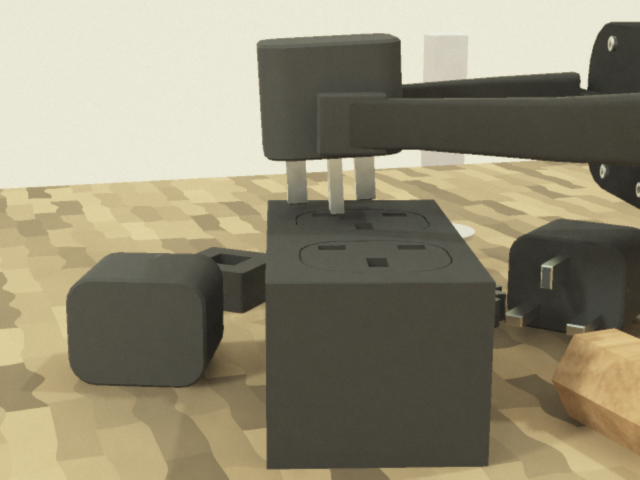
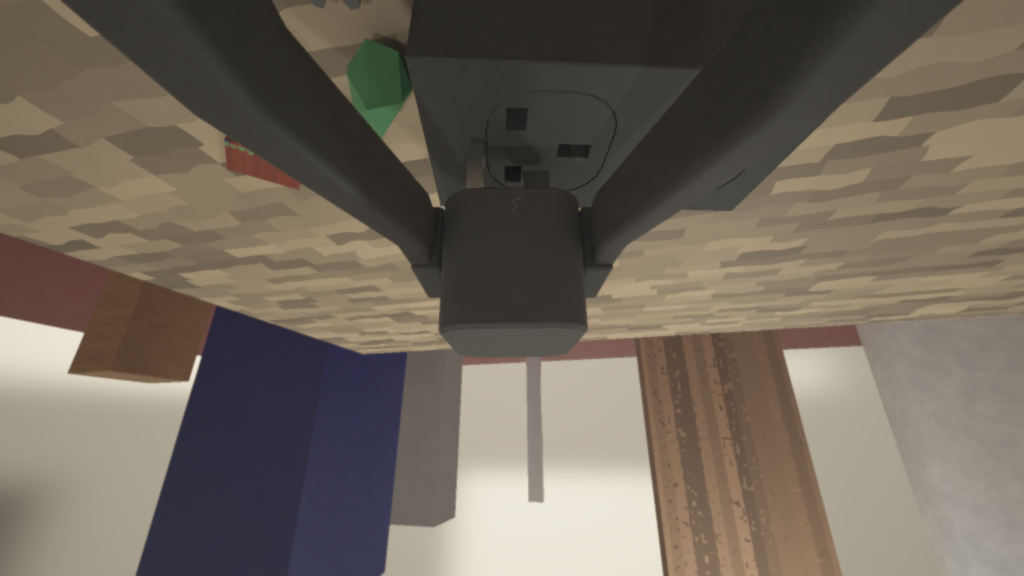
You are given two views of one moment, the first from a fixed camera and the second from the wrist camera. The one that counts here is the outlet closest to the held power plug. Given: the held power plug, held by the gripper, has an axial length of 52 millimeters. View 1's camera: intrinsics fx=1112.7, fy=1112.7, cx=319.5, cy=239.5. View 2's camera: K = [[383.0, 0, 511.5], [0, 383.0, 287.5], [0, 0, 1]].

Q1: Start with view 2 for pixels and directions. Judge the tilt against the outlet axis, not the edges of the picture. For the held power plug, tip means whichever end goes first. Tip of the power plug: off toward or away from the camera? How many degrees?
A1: Toward, 3.1°
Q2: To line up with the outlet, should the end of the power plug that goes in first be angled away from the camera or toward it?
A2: away
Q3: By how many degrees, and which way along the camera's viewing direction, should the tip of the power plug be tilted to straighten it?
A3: 3.1° away from the camera
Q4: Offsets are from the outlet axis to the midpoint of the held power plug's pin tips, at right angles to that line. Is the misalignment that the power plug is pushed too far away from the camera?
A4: Yes
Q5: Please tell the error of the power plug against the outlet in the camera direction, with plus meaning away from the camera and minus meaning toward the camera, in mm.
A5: +6.9 mm
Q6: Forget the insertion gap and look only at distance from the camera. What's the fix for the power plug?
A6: Move it toward the camera.
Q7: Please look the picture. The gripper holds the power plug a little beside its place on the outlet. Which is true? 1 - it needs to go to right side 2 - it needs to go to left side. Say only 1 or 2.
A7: 1
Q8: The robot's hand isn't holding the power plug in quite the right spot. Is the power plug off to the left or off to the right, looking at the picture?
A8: It's off to the left.
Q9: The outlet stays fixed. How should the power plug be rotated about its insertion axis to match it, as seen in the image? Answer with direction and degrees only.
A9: clockwise 2.3 degrees
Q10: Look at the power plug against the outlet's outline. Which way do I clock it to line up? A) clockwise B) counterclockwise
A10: A
